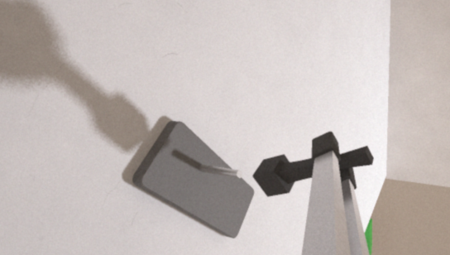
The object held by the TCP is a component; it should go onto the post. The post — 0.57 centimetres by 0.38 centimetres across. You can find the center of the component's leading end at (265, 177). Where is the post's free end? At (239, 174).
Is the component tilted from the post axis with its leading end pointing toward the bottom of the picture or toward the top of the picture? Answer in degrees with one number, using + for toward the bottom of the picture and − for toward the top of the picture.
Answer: 16
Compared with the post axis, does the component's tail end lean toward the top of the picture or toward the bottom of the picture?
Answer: up
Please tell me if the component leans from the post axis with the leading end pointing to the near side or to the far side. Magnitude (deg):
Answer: 13 degrees to the far side
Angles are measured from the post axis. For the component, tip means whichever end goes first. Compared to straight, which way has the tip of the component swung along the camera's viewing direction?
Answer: Away from the camera
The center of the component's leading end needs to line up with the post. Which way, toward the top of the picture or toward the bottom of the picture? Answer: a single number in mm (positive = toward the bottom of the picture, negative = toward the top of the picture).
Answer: 0.2
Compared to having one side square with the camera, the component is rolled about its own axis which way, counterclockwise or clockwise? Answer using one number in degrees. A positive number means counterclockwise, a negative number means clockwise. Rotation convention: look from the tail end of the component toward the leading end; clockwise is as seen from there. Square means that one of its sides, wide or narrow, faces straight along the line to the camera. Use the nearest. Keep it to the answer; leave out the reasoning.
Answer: 36
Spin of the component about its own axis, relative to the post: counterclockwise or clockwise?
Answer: clockwise
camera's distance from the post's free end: 18.7 cm
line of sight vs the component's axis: 49 degrees
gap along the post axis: 16.9 mm
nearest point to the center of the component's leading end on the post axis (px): (264, 178)
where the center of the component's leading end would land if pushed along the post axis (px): (240, 174)
